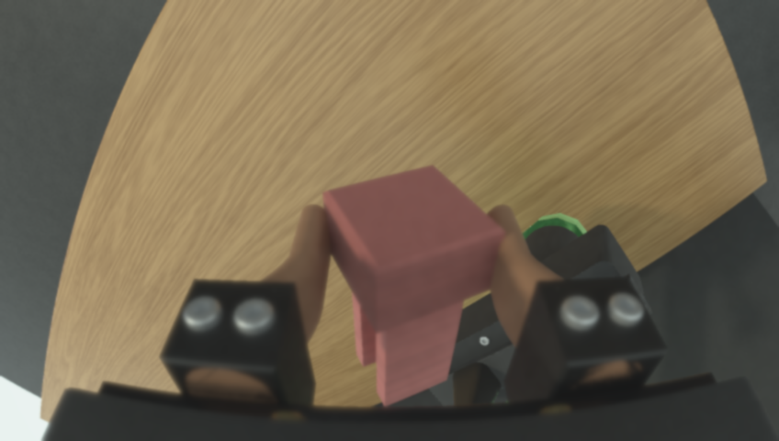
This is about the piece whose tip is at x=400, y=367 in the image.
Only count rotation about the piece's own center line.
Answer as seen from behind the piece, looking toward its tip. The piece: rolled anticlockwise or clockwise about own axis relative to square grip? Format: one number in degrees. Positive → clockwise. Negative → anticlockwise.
-26
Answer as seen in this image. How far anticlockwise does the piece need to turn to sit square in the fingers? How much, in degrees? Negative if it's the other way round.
-26
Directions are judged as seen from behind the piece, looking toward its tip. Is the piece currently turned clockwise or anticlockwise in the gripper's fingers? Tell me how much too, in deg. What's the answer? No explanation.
anticlockwise, 26 degrees
